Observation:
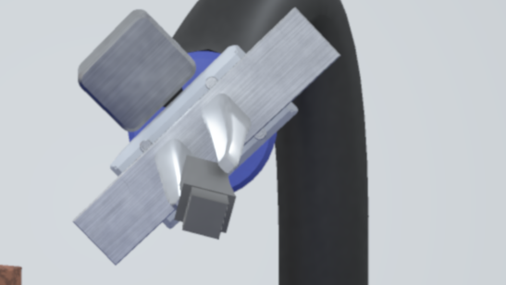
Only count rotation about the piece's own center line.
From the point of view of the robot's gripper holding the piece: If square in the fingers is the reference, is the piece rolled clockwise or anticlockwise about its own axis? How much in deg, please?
clockwise, 32°
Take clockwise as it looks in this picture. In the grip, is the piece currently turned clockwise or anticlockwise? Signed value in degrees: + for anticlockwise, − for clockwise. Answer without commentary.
+32
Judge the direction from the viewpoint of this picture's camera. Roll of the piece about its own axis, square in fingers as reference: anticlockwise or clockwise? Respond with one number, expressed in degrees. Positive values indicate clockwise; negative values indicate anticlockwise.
-32
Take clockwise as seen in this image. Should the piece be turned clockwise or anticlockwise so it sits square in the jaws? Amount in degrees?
clockwise, 32°
